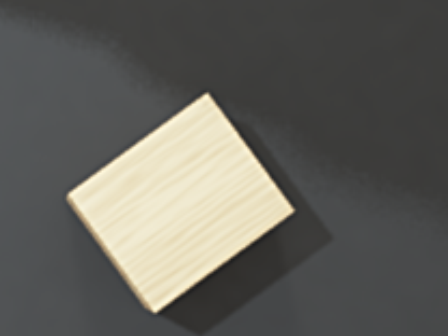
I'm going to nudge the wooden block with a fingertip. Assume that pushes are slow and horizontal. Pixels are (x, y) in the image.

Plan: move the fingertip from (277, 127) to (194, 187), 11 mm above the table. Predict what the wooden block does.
It slides along with almost no turn.
